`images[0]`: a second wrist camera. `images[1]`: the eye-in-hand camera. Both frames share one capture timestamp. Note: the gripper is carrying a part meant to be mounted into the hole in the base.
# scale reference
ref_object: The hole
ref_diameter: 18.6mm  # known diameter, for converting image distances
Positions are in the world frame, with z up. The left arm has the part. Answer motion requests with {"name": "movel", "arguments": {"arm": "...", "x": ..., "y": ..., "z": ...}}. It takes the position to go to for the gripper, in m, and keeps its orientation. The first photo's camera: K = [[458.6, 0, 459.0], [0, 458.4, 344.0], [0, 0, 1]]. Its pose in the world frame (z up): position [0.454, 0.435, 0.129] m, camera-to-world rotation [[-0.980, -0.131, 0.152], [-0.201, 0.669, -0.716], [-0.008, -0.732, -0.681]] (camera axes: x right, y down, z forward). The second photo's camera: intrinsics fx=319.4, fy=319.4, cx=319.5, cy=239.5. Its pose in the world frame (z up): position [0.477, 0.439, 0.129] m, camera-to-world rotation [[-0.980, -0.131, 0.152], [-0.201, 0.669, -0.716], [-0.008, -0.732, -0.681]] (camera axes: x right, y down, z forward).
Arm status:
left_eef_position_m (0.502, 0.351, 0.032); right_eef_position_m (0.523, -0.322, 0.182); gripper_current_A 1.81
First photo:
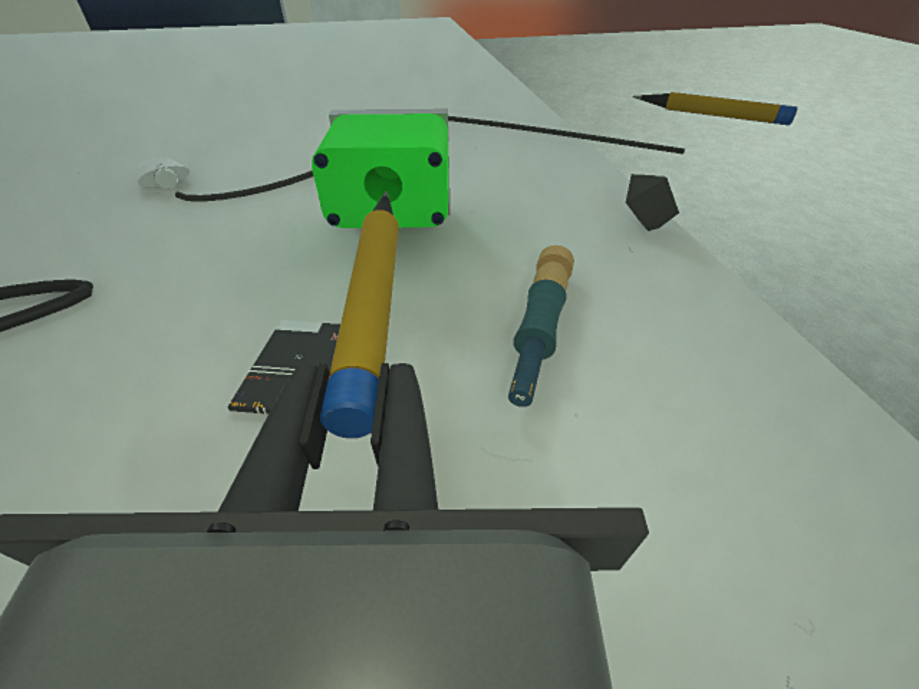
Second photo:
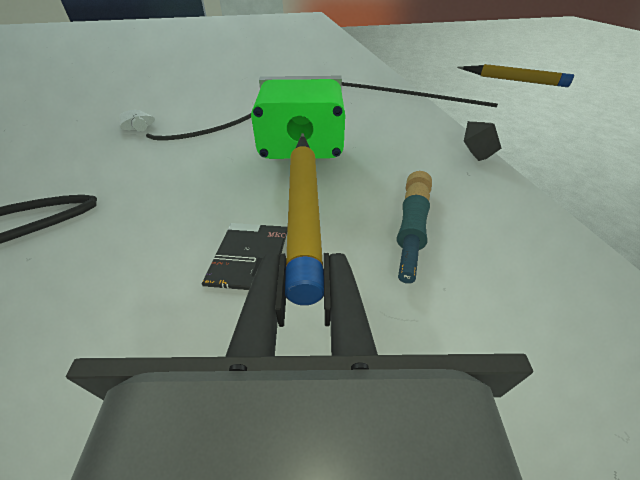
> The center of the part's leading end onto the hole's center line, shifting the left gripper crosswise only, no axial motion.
{"name": "movel", "arguments": {"arm": "left", "x": 0.504, "y": 0.351, "z": 0.034}}
